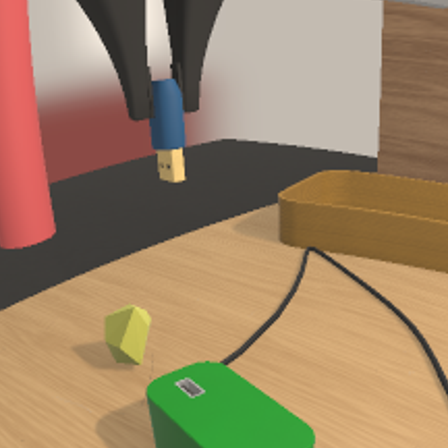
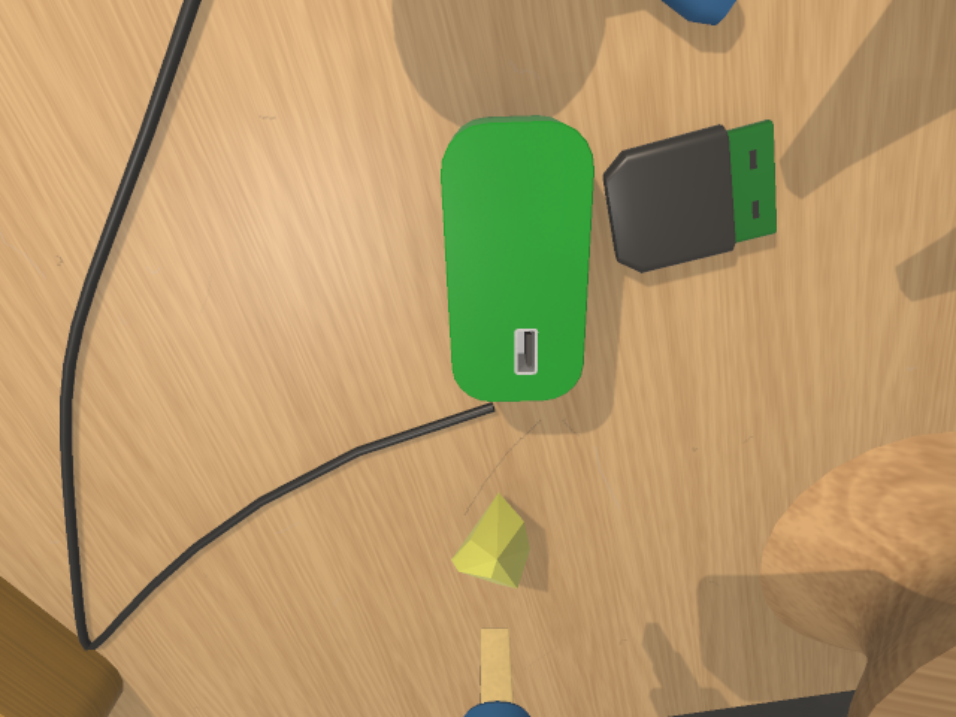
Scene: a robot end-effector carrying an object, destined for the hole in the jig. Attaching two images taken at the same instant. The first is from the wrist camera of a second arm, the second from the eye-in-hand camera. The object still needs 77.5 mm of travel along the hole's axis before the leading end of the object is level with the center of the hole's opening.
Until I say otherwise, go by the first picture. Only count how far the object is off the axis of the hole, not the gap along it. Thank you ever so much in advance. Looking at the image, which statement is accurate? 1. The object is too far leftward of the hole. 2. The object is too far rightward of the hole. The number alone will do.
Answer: 2

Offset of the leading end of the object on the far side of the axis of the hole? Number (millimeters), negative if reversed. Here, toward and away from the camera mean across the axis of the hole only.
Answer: 19.6

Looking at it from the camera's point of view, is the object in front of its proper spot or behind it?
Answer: behind

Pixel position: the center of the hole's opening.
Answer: [189, 387]

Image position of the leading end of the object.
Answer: [172, 179]

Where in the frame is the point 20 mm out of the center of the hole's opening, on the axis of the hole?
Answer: [184, 342]

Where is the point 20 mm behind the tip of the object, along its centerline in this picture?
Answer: [167, 126]

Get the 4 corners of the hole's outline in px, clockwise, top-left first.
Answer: [176, 383], [187, 379], [203, 392], [192, 396]

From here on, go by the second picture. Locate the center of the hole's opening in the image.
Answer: [526, 352]

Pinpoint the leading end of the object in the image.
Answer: [494, 651]

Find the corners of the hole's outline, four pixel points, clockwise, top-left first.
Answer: [517, 331], [535, 331], [534, 371], [517, 372]

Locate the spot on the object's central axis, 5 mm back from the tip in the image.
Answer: [495, 681]

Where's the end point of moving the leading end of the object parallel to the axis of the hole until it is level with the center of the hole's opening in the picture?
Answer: [489, 406]

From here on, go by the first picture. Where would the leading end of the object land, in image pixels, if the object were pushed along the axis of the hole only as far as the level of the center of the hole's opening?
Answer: [190, 362]

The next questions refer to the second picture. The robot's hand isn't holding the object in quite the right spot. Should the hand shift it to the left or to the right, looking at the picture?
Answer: It should shift it to the right.

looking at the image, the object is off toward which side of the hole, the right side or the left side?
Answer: the left side
